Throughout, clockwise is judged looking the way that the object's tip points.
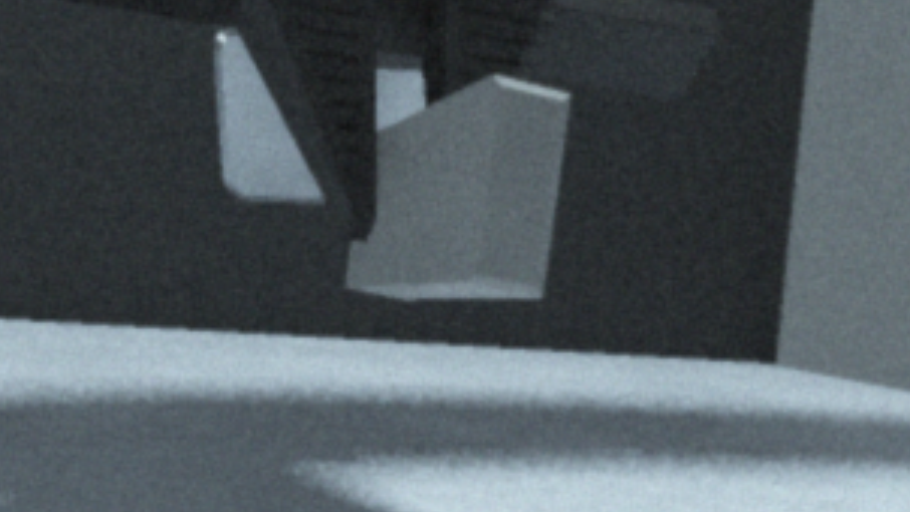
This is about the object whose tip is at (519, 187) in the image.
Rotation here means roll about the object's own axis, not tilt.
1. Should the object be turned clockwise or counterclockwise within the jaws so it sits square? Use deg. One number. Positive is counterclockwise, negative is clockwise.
-5.0
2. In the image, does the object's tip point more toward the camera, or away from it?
Toward
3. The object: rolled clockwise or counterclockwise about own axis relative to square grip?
Counterclockwise
